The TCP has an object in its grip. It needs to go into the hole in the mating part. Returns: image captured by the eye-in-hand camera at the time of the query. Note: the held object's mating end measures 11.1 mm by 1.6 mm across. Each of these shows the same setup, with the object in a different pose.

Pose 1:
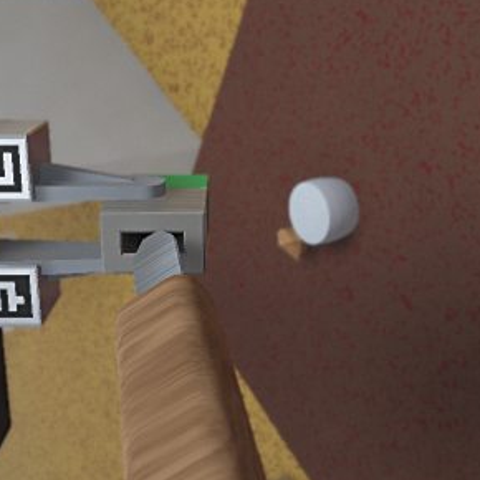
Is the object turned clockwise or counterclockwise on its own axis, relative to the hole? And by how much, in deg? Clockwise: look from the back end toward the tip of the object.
counterclockwise, 31.4°

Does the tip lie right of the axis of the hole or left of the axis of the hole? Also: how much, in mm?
left, 1 mm

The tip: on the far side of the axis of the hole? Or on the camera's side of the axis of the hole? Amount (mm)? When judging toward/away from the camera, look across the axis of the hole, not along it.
camera's side, 2 mm

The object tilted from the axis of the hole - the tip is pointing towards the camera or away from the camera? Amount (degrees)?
towards, 4.0°
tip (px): [151, 235]
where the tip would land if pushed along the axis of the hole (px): [152, 234]

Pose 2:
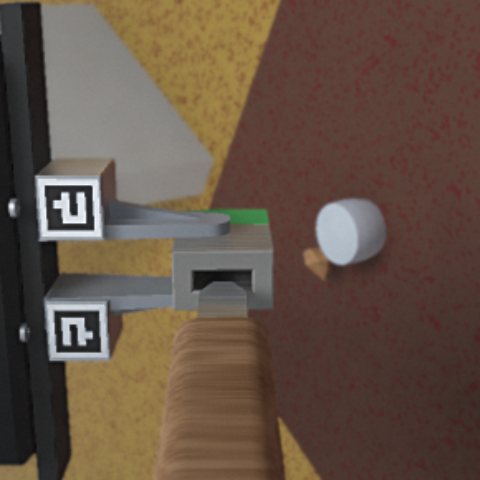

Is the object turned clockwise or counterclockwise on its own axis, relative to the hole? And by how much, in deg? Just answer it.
0.0°

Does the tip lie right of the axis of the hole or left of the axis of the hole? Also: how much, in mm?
0 mm

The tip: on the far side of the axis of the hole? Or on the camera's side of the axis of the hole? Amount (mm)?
0 mm

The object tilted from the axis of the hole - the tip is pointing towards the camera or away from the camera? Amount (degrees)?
0.0°
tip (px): [222, 282]
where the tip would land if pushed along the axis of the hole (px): [222, 281]

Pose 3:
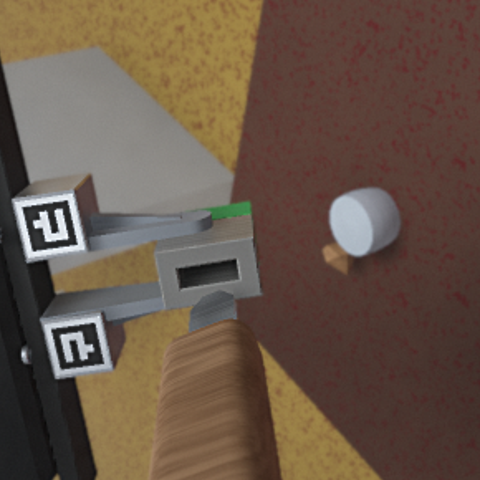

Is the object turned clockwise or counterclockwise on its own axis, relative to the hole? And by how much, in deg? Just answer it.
counterclockwise, 12.0°

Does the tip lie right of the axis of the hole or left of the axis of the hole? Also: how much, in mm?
right, 1 mm

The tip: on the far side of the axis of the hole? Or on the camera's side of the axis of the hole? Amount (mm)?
far side, 4 mm

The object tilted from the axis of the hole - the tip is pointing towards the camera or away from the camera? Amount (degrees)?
away, 0.3°
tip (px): [212, 294]
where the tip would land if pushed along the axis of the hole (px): [212, 291]

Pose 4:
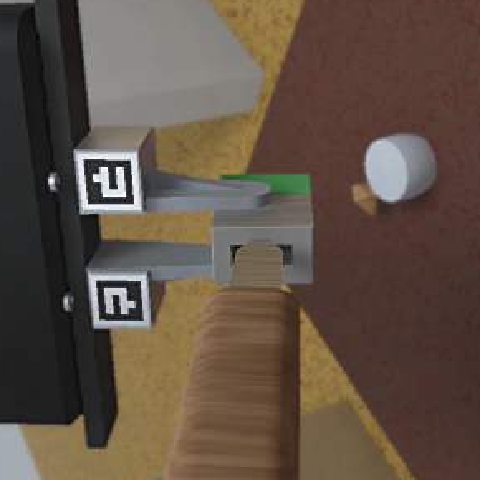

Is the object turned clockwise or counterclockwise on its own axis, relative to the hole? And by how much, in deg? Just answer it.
clockwise, 1.2°

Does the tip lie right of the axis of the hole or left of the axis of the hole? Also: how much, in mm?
left, 1 mm

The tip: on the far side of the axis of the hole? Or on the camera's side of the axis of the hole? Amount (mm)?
camera's side, 5 mm

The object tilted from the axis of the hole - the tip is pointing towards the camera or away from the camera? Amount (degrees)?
towards, 0.1°
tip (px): [261, 240]
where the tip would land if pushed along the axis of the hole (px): [261, 237]

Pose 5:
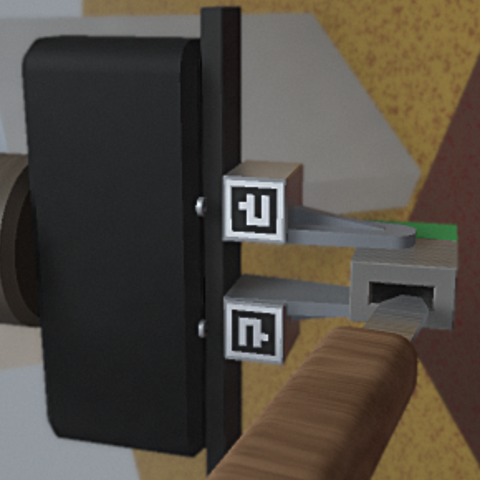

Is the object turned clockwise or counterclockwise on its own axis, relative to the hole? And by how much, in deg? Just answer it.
0.0°

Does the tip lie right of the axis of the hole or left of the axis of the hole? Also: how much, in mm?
right, 2 mm

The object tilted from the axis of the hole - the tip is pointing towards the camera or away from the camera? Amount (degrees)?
towards, 0.9°
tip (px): [411, 297]
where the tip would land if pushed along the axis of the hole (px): [411, 296]

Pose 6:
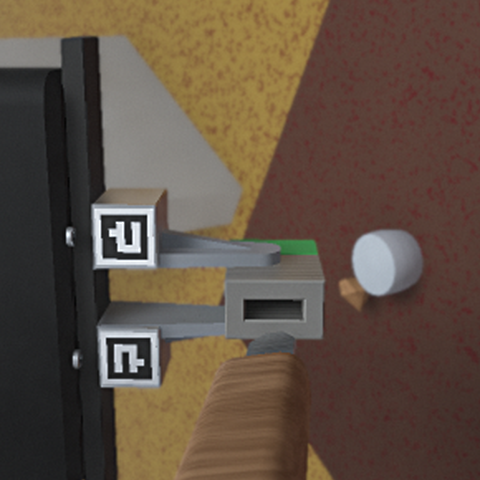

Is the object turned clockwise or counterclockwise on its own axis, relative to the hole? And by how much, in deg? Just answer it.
counterclockwise, 8.7°

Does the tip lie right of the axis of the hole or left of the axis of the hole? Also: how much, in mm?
0 mm

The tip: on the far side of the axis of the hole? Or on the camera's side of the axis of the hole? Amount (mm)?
far side, 6 mm

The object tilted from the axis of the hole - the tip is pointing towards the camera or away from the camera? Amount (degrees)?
away, 5.7°
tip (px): [274, 334]
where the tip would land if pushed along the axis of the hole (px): [274, 331]

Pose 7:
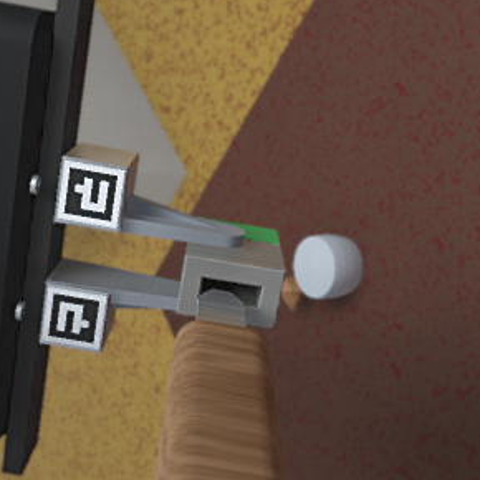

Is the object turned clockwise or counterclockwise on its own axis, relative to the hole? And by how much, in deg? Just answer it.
clockwise, 1.4°

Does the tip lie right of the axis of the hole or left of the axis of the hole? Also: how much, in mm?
left, 2 mm

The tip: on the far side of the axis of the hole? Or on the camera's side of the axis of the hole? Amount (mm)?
0 mm

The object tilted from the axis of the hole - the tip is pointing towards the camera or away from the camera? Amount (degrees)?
0.0°
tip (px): [221, 291]
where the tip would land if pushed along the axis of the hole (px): [221, 291]

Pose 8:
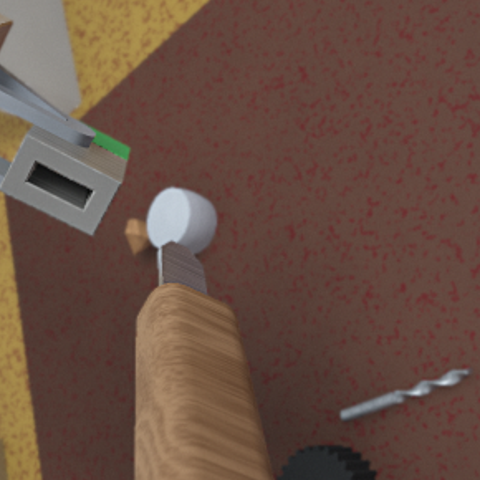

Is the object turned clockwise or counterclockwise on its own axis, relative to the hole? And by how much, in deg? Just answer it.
counterclockwise, 0.6°

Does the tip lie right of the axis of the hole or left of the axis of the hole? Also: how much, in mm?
right, 31 mm

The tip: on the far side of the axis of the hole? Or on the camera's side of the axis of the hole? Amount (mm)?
far side, 7 mm

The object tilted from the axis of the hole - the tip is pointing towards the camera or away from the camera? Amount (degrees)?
towards, 3.4°
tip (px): [179, 245]
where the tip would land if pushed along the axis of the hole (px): [178, 239]
